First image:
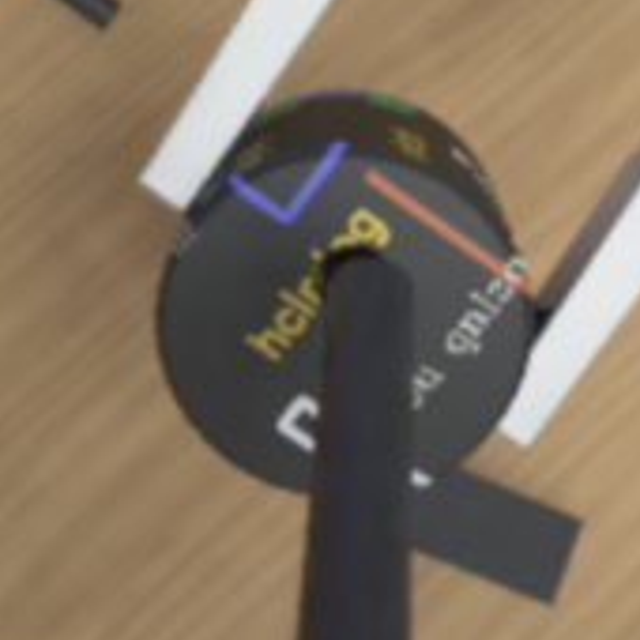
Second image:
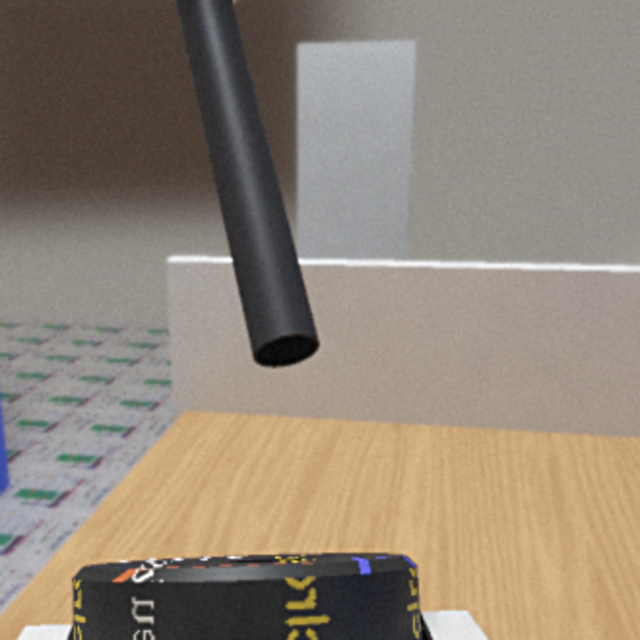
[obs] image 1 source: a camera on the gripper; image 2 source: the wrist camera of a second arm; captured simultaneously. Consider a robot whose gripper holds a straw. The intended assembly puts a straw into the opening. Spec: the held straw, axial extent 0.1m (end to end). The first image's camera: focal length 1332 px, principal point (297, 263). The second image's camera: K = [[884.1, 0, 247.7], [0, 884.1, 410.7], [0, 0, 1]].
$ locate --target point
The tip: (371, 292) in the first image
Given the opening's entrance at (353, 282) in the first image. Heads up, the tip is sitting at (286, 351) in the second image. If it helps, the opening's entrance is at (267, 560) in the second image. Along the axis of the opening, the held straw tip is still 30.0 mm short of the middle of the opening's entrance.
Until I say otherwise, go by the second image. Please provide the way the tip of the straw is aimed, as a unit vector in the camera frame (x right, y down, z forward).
[0.19, 0.90, -0.40]
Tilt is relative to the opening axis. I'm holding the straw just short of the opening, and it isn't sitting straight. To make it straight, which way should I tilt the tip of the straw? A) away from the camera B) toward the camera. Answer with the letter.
A
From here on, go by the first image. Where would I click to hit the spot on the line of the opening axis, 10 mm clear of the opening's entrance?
(353, 307)
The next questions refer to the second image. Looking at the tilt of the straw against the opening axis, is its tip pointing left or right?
right
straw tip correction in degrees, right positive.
-9.5
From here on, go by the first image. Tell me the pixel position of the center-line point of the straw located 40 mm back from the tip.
(357, 565)
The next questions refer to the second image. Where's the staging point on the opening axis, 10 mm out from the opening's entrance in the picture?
(264, 493)
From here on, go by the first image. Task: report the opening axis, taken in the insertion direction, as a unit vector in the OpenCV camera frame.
[0.04, -0.31, 0.95]
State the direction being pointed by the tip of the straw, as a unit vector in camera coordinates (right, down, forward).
[0.08, -0.59, 0.80]
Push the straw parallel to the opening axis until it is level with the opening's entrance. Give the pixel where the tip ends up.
(367, 220)
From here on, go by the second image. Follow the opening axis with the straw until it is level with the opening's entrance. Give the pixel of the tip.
(295, 561)
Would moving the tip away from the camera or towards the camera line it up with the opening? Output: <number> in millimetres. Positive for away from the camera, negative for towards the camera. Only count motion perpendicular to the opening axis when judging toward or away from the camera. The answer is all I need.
8.1
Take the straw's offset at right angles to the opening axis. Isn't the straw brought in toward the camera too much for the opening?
Yes
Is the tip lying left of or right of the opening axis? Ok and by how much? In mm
right, 4.1 mm
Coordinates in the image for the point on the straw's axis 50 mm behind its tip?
(225, 91)
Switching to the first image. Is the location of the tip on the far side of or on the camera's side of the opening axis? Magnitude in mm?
camera's side, 8.8 mm
